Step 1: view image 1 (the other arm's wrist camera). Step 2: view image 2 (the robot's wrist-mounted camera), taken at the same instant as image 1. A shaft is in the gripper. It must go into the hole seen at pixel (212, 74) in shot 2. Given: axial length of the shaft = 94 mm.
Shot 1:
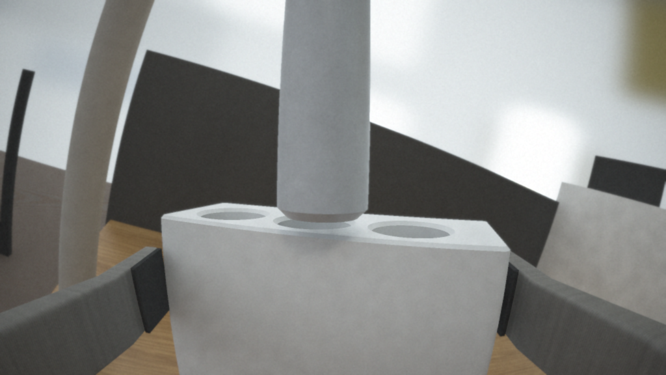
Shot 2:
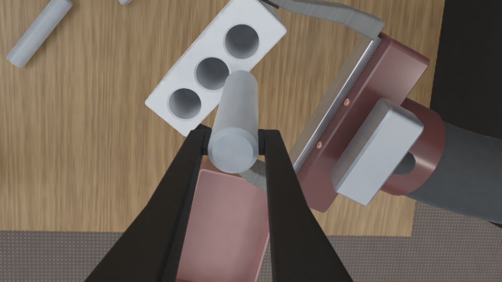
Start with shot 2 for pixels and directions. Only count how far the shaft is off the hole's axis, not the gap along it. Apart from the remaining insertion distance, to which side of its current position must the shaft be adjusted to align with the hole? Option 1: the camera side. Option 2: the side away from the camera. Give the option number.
1

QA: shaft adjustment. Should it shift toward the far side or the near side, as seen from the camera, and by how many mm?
Near side, 1.8 mm

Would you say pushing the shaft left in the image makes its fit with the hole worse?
No
